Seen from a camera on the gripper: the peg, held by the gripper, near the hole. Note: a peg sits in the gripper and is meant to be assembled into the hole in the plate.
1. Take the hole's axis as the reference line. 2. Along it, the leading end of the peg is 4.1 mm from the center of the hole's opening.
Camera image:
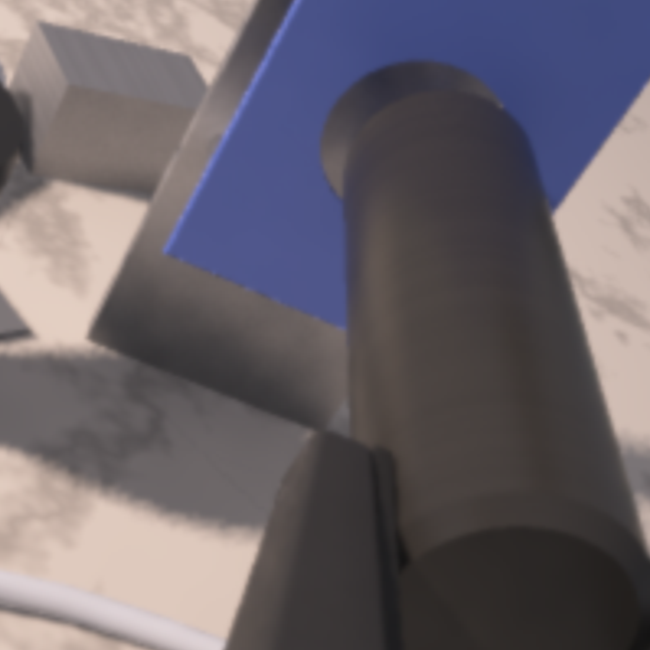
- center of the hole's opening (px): [415, 150]
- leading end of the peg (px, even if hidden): [438, 173]
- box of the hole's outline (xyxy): [320, 60, 512, 232]
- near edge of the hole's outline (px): [404, 61]
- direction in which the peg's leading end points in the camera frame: [0.00, -0.58, 0.82]
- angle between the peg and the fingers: 2°
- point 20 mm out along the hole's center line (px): [424, 222]
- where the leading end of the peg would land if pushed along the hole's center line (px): [436, 159]
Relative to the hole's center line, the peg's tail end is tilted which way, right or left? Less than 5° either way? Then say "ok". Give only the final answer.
ok
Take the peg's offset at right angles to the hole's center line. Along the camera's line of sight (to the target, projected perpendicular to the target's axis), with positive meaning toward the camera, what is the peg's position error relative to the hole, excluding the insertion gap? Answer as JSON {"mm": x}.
{"mm": -2.0}
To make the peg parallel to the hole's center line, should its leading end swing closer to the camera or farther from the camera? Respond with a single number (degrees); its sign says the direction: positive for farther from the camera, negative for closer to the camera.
-2
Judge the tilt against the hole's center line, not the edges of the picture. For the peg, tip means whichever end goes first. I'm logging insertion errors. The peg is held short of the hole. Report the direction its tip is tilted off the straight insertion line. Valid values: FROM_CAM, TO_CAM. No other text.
FROM_CAM
